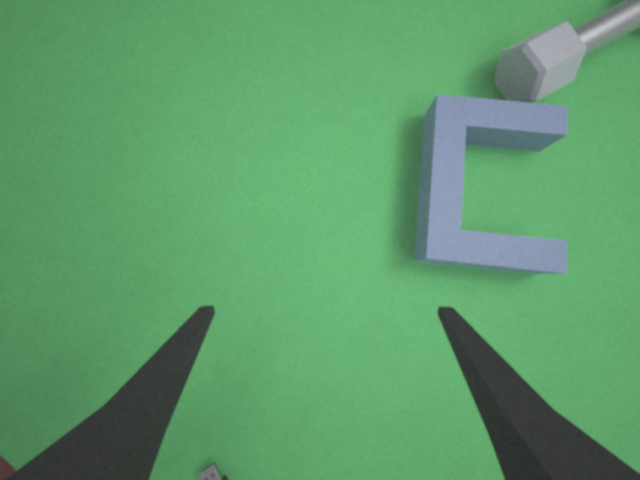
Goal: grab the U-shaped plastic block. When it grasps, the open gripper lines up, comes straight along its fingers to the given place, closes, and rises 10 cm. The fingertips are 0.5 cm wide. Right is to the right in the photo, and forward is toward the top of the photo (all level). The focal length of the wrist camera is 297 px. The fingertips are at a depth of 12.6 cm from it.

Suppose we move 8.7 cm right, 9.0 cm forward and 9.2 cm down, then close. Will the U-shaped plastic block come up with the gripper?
Yes.

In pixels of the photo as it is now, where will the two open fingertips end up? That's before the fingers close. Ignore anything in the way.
(376, 177) and (501, 176)

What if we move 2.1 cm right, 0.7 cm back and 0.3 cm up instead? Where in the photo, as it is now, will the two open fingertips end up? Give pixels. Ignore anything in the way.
(262, 327) and (494, 328)

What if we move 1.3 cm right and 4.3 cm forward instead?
(248, 210) and (463, 209)
